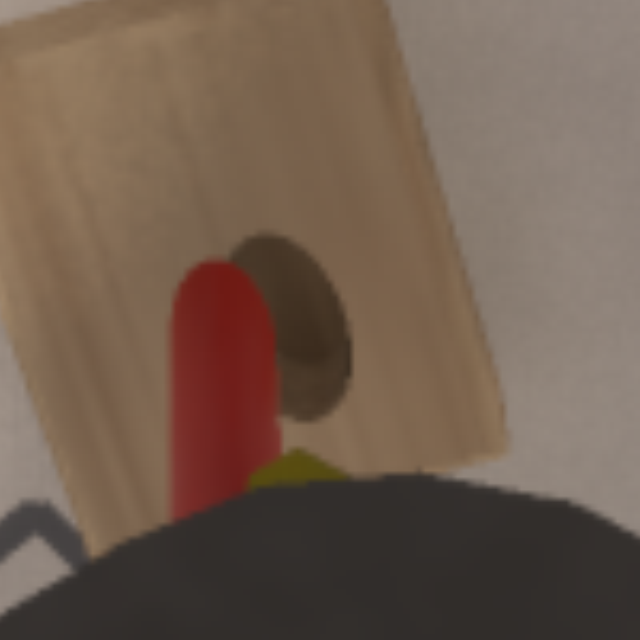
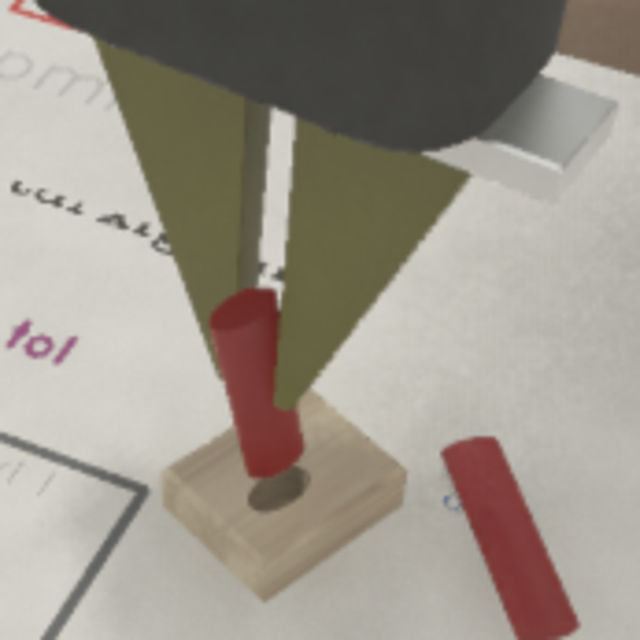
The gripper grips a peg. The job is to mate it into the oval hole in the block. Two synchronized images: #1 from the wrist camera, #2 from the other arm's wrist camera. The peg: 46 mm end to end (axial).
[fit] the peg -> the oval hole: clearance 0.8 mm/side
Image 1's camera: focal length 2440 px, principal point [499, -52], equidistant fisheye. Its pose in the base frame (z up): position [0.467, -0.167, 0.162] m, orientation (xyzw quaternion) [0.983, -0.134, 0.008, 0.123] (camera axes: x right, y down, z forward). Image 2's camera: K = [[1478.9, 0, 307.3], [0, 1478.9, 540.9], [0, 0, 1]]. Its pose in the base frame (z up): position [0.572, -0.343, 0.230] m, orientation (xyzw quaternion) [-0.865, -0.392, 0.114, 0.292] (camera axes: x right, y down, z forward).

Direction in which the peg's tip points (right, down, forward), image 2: [0.10, 0.48, 0.87]
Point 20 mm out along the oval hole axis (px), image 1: [275, 460]
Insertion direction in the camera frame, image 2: [-0.03, 0.59, 0.80]

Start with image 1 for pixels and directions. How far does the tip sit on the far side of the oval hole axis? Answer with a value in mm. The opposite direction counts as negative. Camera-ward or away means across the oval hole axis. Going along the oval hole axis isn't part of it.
0

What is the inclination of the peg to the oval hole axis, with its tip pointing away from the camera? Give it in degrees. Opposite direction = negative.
-9

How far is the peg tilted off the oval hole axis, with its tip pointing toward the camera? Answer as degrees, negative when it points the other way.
9
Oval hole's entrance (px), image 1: [286, 329]

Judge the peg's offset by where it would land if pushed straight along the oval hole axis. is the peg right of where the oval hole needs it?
no

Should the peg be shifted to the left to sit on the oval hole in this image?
No
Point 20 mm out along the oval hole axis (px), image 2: [281, 418]
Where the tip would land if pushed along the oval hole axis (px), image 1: [227, 315]

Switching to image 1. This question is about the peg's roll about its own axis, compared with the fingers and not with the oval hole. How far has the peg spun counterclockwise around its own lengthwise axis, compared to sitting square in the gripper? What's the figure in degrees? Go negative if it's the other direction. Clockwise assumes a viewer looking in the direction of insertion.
-28

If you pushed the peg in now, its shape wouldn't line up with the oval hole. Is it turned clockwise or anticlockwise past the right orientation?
It's turned clockwise past it.

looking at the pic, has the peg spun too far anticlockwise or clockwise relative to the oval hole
clockwise
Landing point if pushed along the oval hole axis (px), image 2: [275, 472]
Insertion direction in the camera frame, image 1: [-0.05, -0.24, 0.97]
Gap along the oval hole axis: 4 mm
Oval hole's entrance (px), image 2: [279, 489]
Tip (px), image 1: [223, 340]
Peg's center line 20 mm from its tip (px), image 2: [262, 398]
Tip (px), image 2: [275, 458]
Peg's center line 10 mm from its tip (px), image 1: [225, 428]

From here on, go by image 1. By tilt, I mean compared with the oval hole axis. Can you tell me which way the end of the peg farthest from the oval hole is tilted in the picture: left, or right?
Right
